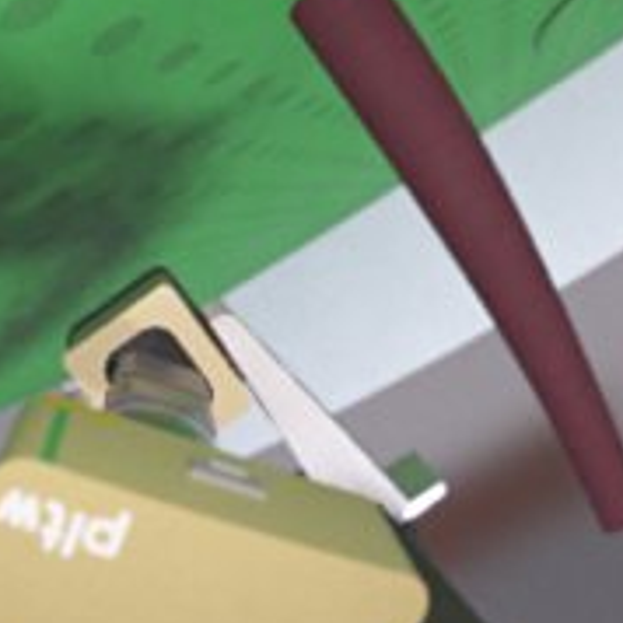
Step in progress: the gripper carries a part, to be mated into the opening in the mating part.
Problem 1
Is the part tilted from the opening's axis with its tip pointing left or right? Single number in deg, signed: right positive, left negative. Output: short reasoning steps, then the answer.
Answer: Tip at (156, 391)
50 mm back along its center line: (157, 503)
If it were straight, that would be at (166, 477)
The difference has a component of 8.3 px left
At about 7.36 px/mm, that's 8.3 / 7.36 = 1.1 mm
Its tail end leans asin(1.1 / 50) = 1° that way, so its tip points right
So: 1
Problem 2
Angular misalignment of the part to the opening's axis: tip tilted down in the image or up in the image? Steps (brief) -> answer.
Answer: Tip at (156, 391)
50 mm back along its center line: (157, 503)
If it were straight, that would be at (166, 477)
The difference has a component of 26.3 px down in the image
At about 6.83 px/mm, that's 26.3 / 6.83 = 3.9 mm
Its tail end leans asin(3.9 / 50) = 4° that way, so its tip points up in the image
So: up
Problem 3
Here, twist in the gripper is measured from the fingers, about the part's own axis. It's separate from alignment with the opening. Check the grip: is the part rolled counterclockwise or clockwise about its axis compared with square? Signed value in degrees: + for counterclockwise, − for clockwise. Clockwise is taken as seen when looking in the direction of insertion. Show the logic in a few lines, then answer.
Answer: Across its tip, its midline runs from (113, 377) to (198, 405)
Square in the fingers, that would run from (111, 390) to (200, 392)
So it's rolled about 19° clockwise
So: -19
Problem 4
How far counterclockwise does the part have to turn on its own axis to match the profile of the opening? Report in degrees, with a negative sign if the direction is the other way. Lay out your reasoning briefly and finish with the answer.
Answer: Across its tip, its midline runs from (113, 377) to (198, 405)
Matched to the opening, that would run from (129, 356) to (181, 425)
So it's rolled about 34° counterclockwise
So: -34
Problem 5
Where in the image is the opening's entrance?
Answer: (158, 383)
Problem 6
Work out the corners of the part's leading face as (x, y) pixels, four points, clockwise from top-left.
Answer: (124, 347), (209, 376), (186, 434), (103, 406)
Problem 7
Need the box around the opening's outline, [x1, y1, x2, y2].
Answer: [99, 321, 217, 442]
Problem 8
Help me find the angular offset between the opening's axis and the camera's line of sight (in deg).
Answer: 13
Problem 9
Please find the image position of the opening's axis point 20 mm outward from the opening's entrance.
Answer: (162, 407)
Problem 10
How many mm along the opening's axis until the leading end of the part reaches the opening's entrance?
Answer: Unclear when looking along the axis: probably 0 to 13 mm. A look from the side would help.
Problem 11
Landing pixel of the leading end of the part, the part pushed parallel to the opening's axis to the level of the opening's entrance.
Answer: (155, 383)
